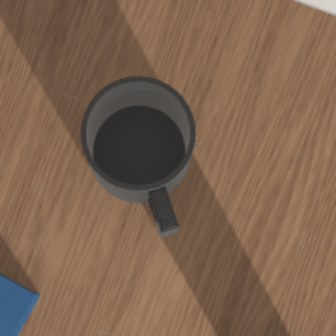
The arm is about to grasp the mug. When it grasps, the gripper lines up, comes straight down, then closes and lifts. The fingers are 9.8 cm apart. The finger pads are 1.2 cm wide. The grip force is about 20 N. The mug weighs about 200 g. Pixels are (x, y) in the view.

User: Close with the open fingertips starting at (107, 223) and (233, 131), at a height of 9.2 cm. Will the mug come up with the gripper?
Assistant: No.
